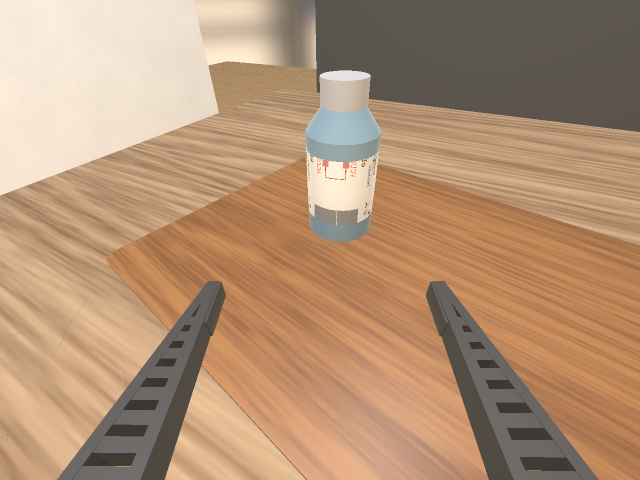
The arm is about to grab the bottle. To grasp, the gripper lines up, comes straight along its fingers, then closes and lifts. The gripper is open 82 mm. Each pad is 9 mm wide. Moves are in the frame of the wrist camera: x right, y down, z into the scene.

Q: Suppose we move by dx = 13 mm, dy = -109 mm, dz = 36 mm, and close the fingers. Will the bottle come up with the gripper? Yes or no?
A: No

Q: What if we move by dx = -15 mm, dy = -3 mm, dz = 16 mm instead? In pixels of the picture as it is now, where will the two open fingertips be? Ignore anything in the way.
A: (203, 275) and (382, 275)

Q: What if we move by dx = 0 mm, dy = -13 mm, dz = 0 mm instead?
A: (223, 257) and (427, 257)
